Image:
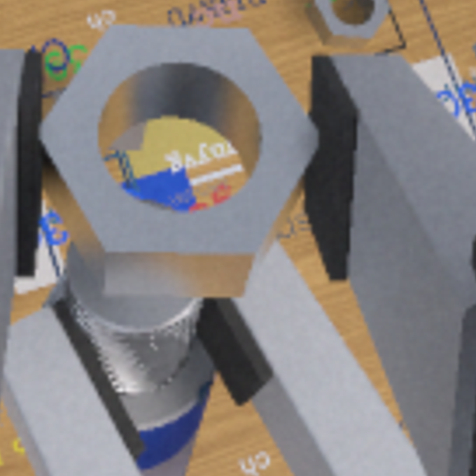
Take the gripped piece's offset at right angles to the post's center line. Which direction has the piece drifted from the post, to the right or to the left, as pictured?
It has drifted to the right.
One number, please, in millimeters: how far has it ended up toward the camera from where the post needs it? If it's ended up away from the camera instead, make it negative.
-9 mm
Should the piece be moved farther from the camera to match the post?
No
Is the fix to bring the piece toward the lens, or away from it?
Toward the lens, 9 mm.
